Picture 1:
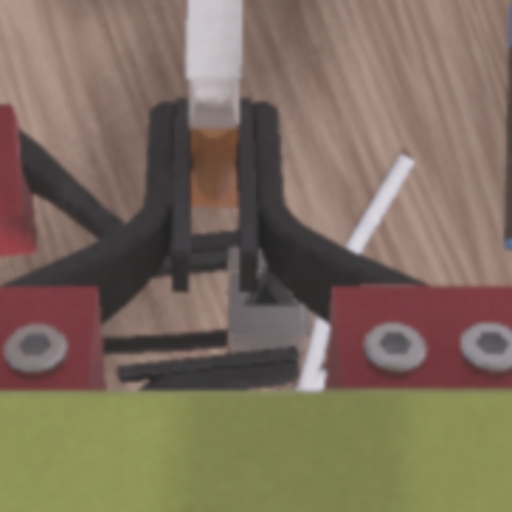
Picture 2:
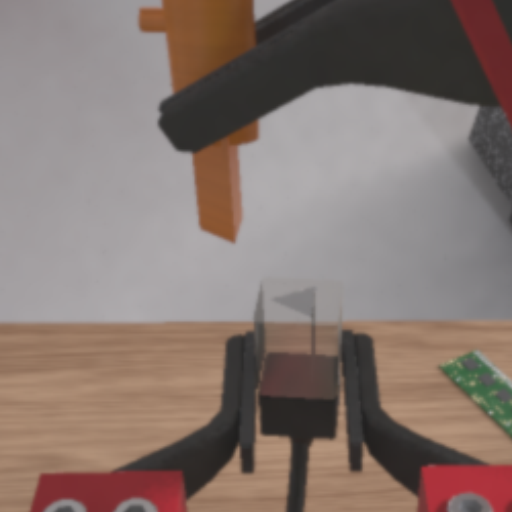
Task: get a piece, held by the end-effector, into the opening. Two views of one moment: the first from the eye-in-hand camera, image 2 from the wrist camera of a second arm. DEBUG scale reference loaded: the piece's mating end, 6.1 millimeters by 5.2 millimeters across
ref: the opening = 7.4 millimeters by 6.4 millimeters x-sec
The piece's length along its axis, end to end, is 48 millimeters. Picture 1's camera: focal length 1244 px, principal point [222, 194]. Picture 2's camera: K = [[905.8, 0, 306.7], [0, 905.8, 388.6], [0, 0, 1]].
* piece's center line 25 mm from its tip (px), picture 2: [210, 39]
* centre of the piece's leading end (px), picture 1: [214, 194]
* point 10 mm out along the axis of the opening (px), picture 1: [273, 272]
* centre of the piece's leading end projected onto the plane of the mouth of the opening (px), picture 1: [214, 230]
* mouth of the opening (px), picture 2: [299, 300]
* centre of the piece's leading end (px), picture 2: [226, 231]
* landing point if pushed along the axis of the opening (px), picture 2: [233, 329]
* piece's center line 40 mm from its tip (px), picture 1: [214, 70]

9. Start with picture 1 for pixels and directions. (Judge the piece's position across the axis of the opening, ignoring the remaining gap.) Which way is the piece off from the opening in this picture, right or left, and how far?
Left, 8 mm

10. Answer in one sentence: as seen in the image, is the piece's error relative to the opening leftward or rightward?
Its error is leftward.
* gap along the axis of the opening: 16 mm

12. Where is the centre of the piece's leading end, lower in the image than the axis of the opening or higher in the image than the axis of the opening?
higher

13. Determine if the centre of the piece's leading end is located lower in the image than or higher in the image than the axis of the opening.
higher
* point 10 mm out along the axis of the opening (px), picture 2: [298, 243]
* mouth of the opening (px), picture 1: [269, 290]

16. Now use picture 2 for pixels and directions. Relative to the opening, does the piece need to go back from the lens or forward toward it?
Back from the lens, 6 mm.

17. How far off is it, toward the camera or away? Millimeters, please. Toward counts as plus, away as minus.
+6 mm
